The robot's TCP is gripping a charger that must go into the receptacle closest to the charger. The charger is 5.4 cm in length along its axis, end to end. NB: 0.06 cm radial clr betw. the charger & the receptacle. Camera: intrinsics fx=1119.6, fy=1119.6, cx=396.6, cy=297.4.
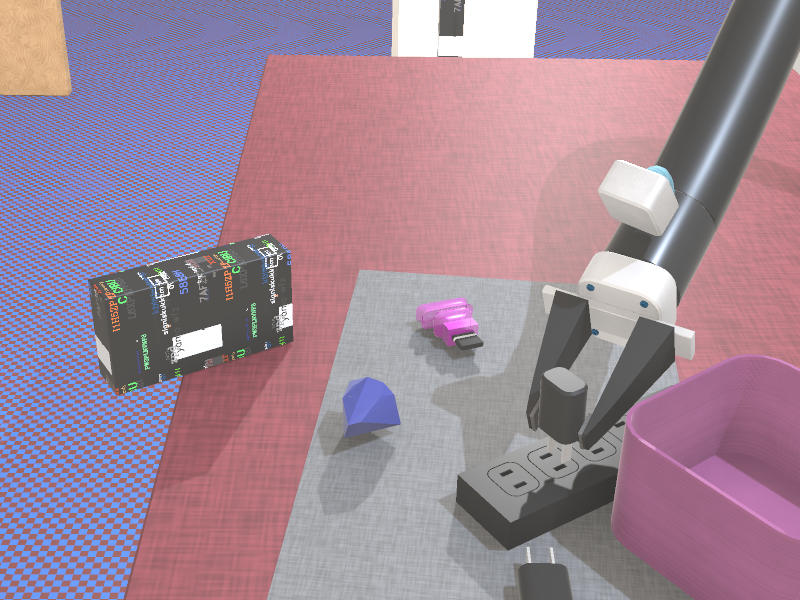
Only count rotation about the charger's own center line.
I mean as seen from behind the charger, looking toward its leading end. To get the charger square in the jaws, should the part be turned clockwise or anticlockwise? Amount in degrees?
25 deg anticlockwise

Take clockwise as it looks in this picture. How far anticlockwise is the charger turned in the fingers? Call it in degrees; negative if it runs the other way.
-25

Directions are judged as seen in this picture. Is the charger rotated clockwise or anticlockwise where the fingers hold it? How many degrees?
25 deg clockwise
